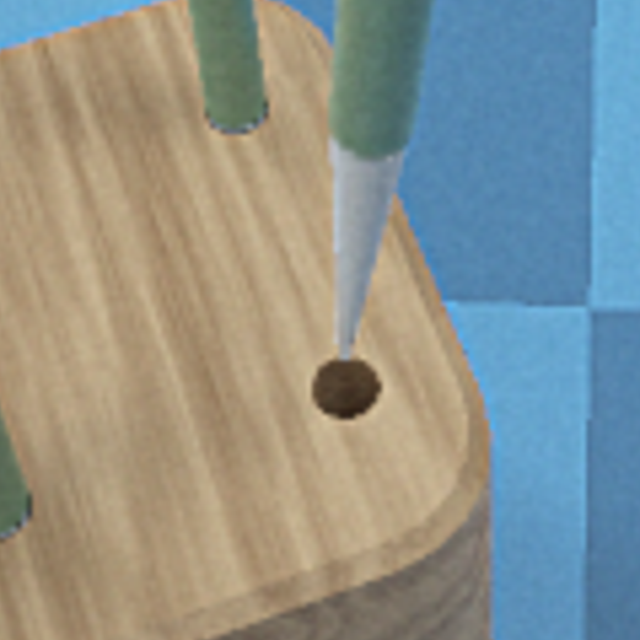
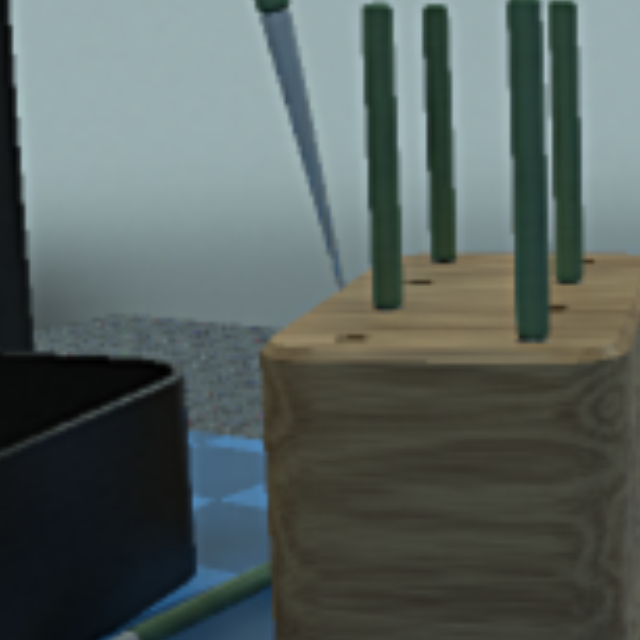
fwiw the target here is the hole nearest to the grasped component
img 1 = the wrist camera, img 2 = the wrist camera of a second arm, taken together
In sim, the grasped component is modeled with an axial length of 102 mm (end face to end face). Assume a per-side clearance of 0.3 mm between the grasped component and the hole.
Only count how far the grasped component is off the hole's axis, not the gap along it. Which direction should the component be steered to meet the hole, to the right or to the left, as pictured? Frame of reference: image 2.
It should be steered to the right.

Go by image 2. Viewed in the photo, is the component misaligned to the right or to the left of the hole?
Left

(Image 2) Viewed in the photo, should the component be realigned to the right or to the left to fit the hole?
Right

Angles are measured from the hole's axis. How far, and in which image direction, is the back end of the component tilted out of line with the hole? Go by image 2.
11.1° to the left

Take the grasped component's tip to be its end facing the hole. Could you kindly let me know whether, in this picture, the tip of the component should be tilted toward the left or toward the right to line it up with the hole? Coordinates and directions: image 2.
The tip should be tilted toward the left.

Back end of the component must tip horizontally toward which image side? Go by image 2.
Right
